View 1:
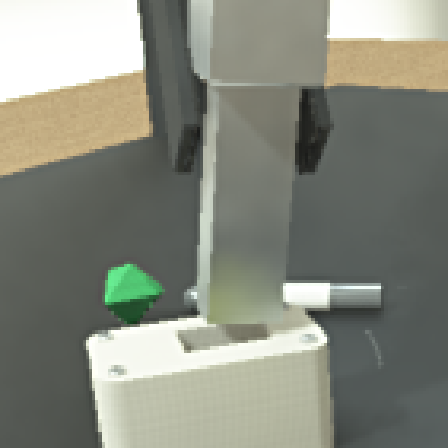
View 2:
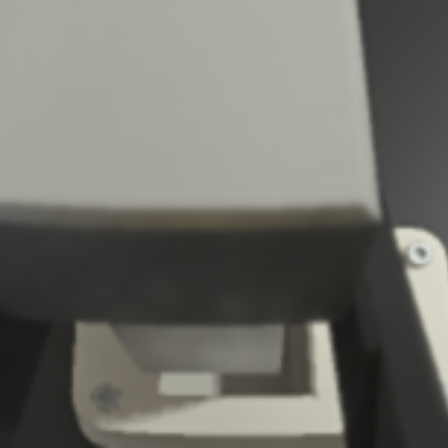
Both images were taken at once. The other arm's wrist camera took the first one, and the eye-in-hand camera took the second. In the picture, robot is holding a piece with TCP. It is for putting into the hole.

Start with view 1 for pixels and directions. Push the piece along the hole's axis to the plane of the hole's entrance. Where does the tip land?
x=240, y=331

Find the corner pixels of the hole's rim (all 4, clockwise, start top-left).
x=175, y=329, x=256, y=315, x=272, y=337, x=186, y=351

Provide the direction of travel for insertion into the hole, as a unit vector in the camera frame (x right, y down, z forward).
[0.10, 0.92, 0.38]

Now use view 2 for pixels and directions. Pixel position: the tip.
x=210, y=329

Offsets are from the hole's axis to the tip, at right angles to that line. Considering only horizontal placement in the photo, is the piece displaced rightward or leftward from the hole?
It's displaced leftward.

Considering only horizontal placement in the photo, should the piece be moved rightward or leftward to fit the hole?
It should be moved rightward.

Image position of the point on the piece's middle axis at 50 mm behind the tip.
x=187, y=233

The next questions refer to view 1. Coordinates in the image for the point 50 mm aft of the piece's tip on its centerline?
x=249, y=139

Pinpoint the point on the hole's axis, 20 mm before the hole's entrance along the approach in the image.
x=216, y=267

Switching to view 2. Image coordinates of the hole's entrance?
x=236, y=344

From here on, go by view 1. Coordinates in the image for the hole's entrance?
x=222, y=332

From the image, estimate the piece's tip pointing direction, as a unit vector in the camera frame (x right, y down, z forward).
[-0.04, 0.93, 0.35]

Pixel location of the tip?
x=238, y=314

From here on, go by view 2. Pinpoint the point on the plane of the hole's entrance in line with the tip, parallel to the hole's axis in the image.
x=207, y=336

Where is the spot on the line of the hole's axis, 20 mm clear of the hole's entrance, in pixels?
x=253, y=317

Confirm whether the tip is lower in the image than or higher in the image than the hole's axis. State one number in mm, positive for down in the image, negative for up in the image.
-1.2
